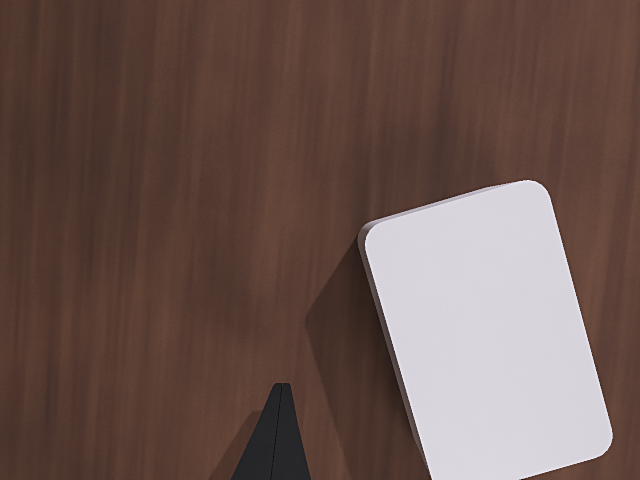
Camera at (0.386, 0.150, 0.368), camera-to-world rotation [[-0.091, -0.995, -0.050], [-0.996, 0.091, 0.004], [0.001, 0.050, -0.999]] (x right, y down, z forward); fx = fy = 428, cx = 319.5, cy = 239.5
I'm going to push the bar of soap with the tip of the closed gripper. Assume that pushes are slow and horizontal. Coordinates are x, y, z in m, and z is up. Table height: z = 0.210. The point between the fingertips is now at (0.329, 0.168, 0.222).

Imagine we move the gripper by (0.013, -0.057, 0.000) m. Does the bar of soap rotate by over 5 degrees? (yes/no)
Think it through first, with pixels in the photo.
The push goes from (282, 387) to (443, 335).
In the photo, it goes mostly right.
The center of mass is at (474, 330).
The push's line passes through the center of mass.
Pushing right, through the center of mass, slides it with almost no turn.
Answer: no

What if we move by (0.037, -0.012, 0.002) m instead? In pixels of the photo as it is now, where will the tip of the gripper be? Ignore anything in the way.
(305, 280)

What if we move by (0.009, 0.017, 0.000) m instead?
(230, 367)
